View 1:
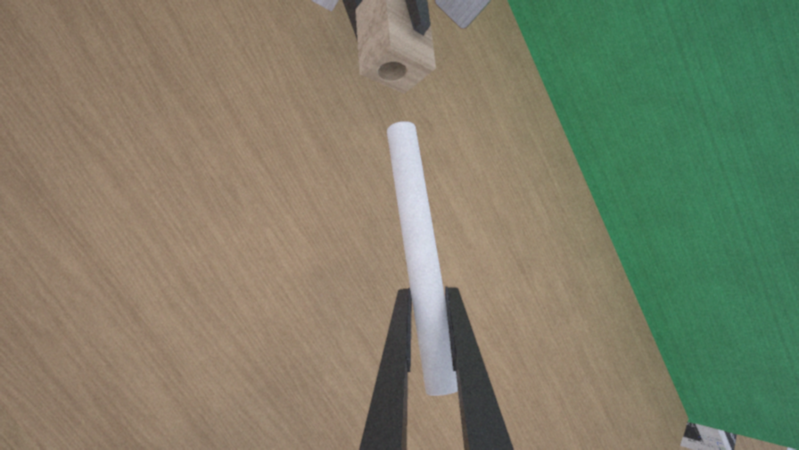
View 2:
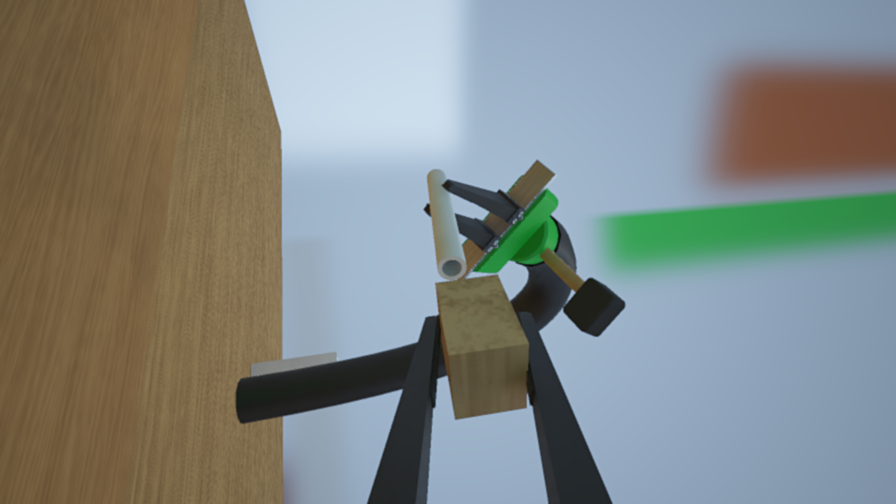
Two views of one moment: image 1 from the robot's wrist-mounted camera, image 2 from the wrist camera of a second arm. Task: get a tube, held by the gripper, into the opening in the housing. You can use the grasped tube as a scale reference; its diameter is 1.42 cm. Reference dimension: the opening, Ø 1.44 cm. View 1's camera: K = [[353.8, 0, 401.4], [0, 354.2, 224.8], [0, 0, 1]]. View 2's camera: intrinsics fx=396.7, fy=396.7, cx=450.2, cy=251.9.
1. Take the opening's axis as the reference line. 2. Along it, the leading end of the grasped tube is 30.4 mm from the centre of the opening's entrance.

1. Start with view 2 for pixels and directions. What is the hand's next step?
Tilt the tube's rear end 3 deg left, pivoting on its tip. Shift the tube 0.8 mm right and 3.8 mm farther from the camera. Then guide it straight in.
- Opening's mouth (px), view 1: [392, 72]
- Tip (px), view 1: [401, 129]
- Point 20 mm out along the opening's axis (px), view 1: [395, 107]
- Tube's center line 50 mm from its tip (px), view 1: [416, 227]
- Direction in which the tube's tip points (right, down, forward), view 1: [-0.14, -0.96, 0.25]
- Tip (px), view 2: [452, 268]
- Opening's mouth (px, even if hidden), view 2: [465, 312]
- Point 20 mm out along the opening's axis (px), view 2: [458, 286]
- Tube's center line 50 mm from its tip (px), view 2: [443, 220]
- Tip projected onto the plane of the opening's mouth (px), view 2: [462, 306]
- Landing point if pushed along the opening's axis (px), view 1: [396, 76]
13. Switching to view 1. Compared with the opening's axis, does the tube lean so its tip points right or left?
Left
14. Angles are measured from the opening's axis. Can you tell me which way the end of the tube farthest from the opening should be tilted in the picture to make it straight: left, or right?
Left
